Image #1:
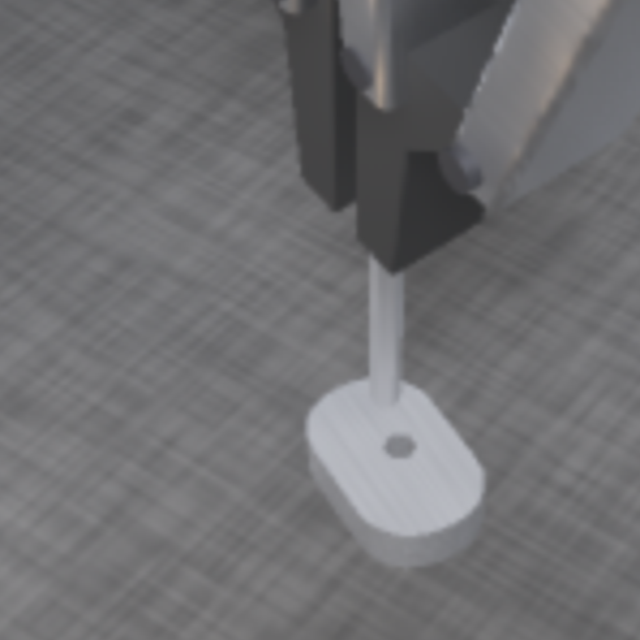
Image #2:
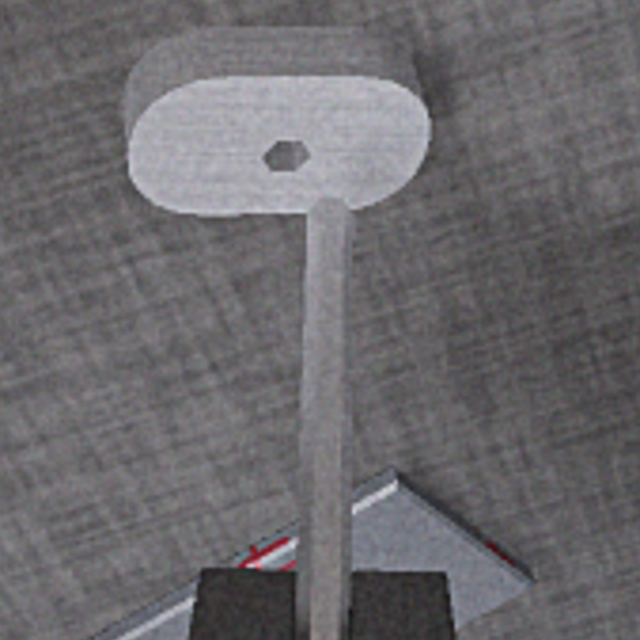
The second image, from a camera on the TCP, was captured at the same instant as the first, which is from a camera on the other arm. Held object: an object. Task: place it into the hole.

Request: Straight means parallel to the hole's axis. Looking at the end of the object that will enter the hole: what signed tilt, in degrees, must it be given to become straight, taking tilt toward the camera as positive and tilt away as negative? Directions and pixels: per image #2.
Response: 7°
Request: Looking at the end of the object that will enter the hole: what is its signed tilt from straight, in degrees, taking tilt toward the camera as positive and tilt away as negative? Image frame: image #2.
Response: -7°
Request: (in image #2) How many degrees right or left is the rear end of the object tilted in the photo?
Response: 9° left.
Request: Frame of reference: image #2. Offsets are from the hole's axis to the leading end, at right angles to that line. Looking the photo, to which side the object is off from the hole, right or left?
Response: Right
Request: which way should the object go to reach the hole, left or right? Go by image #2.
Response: left
